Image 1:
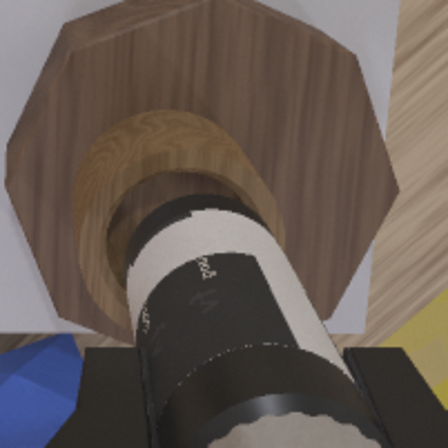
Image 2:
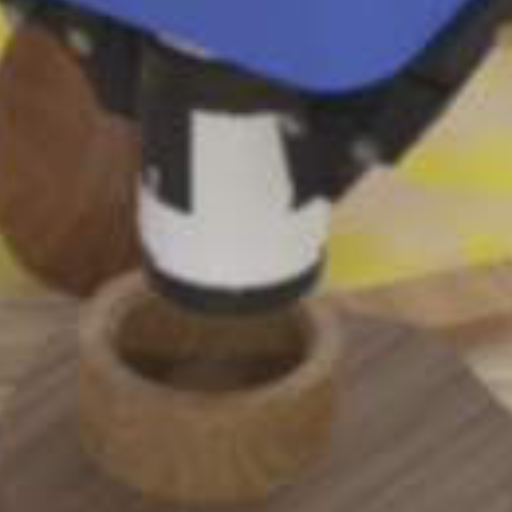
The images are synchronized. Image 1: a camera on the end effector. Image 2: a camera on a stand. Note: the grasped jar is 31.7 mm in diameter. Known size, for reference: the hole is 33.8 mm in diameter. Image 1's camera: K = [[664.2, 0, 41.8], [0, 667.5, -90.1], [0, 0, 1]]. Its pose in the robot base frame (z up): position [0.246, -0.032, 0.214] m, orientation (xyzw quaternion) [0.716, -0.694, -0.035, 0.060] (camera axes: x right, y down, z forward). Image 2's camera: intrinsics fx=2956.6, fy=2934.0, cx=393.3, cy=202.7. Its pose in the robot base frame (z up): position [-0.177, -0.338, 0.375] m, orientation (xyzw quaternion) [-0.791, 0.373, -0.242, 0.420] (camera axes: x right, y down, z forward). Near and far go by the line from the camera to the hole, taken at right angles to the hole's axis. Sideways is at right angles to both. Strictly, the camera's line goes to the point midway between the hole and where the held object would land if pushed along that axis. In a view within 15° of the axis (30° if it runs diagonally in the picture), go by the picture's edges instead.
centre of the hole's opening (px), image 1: (182, 248)
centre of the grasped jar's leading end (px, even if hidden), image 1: (199, 260)
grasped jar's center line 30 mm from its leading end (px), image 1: (242, 382)
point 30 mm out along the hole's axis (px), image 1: (223, 356)
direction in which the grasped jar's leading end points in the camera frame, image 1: [0.00, -0.13, 0.99]
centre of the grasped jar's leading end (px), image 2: (232, 274)
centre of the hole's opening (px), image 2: (211, 331)
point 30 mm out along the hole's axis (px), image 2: (217, 186)
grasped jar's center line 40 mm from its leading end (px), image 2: (236, 73)
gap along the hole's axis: 10.3 mm
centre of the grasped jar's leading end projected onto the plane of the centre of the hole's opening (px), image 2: (230, 322)
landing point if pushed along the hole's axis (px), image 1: (186, 229)

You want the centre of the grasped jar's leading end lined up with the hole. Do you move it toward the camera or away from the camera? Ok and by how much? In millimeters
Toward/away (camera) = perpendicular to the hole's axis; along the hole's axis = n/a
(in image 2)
toward, 2.9 mm

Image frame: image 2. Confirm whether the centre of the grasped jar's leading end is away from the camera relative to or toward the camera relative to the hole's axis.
away

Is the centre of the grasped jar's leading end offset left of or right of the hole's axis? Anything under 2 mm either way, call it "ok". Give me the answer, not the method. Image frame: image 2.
right
